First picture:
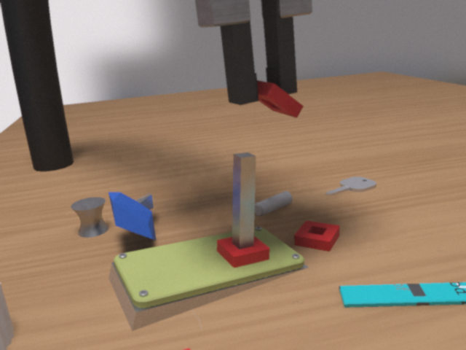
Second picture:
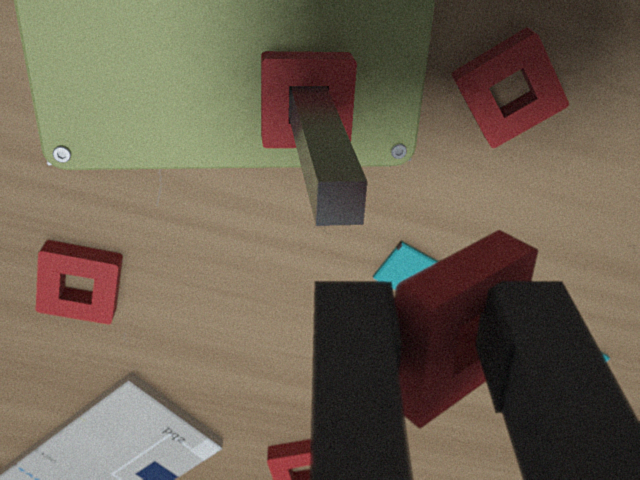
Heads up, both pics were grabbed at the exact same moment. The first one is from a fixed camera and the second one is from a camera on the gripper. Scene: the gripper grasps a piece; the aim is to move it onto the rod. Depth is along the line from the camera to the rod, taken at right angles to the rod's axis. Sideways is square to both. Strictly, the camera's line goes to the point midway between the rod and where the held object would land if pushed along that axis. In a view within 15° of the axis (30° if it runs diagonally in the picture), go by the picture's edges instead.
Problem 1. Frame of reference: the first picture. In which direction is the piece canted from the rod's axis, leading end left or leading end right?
Left
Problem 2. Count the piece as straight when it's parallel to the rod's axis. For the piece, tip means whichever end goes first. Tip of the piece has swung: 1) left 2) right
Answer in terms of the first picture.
1
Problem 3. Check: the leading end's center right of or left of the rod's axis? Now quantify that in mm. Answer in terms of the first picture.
13.4 mm right
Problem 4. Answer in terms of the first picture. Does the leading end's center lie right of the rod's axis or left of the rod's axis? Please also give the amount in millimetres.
13.4 mm right
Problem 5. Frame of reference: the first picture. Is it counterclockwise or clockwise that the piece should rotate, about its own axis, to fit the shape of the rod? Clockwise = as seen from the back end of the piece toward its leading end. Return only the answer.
Clockwise
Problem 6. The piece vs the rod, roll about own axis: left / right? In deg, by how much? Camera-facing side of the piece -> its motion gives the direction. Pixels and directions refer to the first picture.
3° right
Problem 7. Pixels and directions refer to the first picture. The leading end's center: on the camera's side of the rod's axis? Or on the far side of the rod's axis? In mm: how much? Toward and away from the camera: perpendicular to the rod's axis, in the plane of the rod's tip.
1.5 mm to the far side
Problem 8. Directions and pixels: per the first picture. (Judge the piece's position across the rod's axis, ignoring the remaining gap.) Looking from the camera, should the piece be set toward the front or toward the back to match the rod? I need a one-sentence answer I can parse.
It should be set toward the front.
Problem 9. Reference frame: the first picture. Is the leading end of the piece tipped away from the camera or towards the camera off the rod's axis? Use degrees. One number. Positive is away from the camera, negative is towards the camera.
-17
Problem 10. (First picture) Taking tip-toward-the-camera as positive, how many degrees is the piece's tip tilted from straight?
17 degrees
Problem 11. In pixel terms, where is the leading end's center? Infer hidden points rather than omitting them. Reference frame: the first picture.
[270, 104]
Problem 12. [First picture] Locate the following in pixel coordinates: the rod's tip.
[244, 155]
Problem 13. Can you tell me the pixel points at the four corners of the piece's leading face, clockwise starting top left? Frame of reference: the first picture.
[243, 90], [267, 96], [297, 118], [272, 111]
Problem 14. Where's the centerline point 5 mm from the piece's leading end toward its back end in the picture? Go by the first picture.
[274, 96]
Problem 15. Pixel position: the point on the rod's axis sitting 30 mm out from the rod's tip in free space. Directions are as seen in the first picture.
[245, 101]
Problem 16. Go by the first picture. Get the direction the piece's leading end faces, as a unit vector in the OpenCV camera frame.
[-0.49, 0.87, 0.02]
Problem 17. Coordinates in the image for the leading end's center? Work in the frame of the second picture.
[442, 315]
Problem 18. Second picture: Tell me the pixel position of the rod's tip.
[341, 204]
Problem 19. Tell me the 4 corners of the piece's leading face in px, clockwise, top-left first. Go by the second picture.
[394, 283], [500, 226], [479, 340], [383, 403]
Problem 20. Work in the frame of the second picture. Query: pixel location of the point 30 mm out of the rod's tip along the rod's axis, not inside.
[371, 296]
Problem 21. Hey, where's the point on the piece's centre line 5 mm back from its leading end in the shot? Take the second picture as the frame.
[466, 331]
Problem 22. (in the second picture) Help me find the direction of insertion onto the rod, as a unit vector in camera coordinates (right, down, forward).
[-0.13, -0.52, 0.84]
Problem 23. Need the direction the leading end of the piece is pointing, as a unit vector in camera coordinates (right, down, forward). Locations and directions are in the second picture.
[-0.64, -0.43, 0.64]
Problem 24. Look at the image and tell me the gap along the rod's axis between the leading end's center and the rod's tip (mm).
28.6
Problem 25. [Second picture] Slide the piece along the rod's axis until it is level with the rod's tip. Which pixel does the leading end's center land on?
[401, 226]
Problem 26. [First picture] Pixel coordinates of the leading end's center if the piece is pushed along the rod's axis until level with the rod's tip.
[268, 155]
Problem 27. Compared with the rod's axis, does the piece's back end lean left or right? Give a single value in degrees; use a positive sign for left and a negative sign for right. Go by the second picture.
-29
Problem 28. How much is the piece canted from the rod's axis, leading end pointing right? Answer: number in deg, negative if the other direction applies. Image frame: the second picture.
-29
